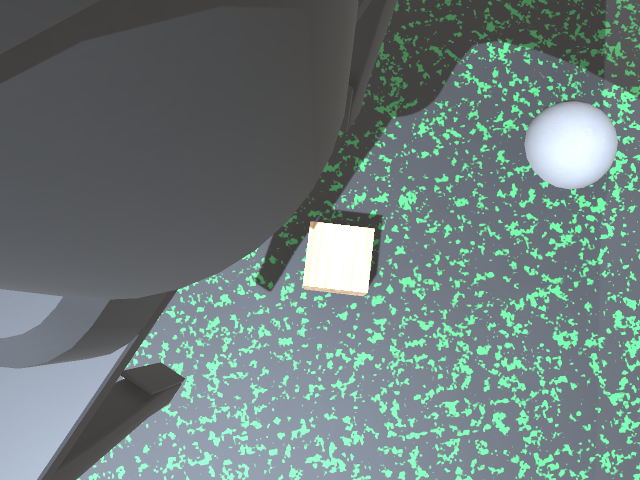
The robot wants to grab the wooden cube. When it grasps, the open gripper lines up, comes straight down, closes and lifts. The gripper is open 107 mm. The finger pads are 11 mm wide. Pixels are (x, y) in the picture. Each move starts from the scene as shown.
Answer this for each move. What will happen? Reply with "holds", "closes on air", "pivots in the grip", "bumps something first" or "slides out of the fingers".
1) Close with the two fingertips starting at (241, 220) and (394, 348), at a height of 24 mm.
slides out of the fingers
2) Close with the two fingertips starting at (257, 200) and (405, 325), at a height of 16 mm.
holds
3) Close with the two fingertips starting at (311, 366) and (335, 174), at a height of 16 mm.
holds
